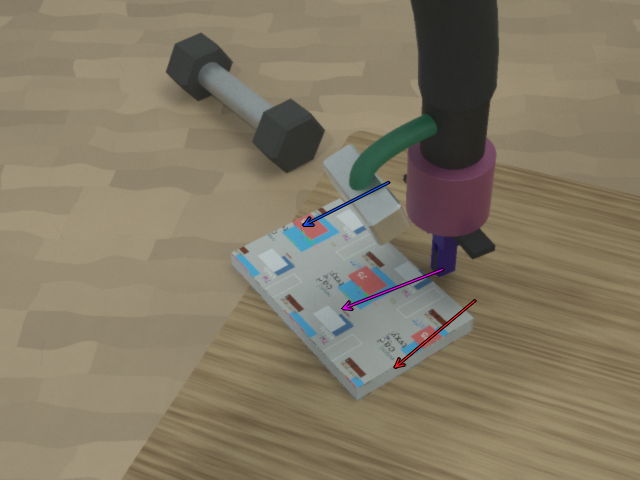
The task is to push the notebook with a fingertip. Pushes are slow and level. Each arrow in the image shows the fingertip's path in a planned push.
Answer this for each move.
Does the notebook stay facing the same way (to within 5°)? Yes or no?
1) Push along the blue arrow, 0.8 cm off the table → No
